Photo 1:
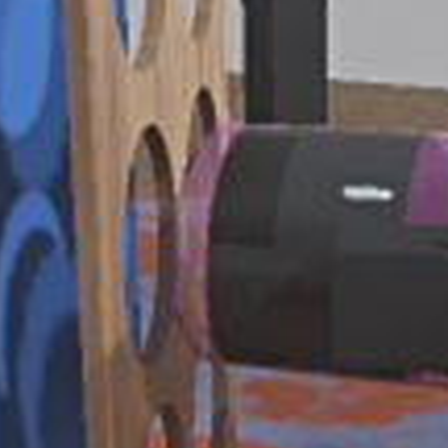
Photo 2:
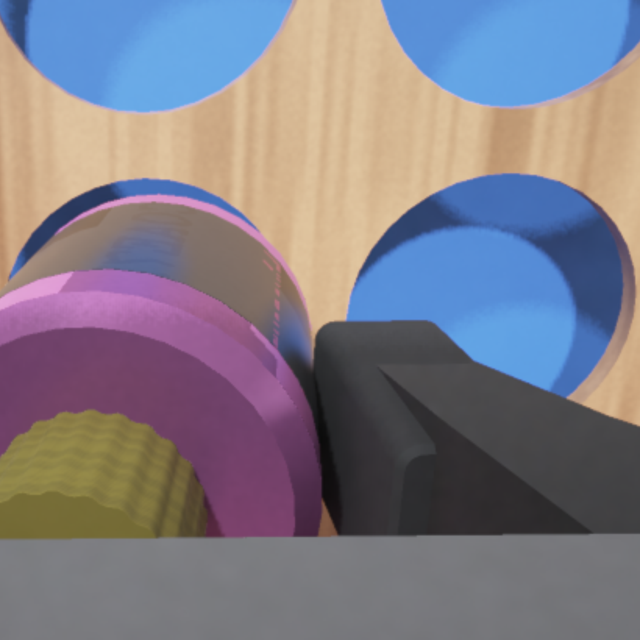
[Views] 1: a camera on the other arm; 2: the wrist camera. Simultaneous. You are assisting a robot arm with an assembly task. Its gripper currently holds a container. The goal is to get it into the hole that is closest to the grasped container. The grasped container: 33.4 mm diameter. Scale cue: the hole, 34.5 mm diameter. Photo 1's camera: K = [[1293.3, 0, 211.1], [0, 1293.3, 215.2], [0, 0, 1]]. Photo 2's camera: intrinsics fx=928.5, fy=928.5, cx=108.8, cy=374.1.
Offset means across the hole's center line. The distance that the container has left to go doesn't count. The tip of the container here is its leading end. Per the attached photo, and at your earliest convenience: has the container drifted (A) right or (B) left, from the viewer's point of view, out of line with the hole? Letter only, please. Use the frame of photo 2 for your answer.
A
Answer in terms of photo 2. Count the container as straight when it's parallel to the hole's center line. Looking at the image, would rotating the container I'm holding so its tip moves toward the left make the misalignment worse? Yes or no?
No
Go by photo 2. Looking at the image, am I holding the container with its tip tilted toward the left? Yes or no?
No
